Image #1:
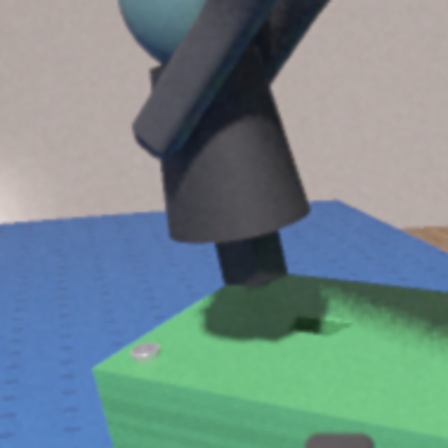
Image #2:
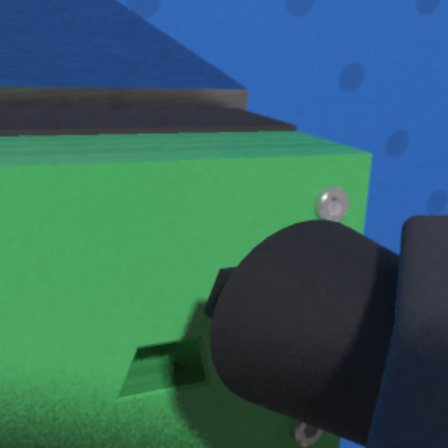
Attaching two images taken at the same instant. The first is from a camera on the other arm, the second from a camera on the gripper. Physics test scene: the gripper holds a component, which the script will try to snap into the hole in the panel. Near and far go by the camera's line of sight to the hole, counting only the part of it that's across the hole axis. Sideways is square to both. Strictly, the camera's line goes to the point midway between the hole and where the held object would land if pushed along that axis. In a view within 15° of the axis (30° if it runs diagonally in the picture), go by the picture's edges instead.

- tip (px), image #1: (252, 280)
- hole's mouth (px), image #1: (317, 325)
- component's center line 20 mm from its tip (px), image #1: (218, 128)
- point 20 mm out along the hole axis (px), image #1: (294, 187)
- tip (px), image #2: (243, 285)
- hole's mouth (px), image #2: (167, 367)
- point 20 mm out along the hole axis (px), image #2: (286, 441)
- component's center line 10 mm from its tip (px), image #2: (315, 319)
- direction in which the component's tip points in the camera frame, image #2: [-0.73, -0.19, 0.65]
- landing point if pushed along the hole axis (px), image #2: (176, 252)
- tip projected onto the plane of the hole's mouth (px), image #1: (267, 362)

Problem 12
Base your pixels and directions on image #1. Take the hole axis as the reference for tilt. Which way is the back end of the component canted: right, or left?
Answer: It's canted left.

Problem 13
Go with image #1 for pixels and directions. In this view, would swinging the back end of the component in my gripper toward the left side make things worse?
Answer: Yes

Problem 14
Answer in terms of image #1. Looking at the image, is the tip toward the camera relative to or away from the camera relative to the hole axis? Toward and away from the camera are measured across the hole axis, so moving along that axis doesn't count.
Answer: toward

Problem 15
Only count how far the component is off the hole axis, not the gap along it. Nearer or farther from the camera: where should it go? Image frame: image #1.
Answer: farther

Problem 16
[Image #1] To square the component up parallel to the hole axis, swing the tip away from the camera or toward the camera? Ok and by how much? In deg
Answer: 4° away

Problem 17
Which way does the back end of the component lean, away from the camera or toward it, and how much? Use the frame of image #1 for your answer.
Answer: Away from the camera, 4 degrees.

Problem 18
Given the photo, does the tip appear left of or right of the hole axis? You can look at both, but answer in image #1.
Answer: left

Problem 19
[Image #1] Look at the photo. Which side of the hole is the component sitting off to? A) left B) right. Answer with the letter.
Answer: A
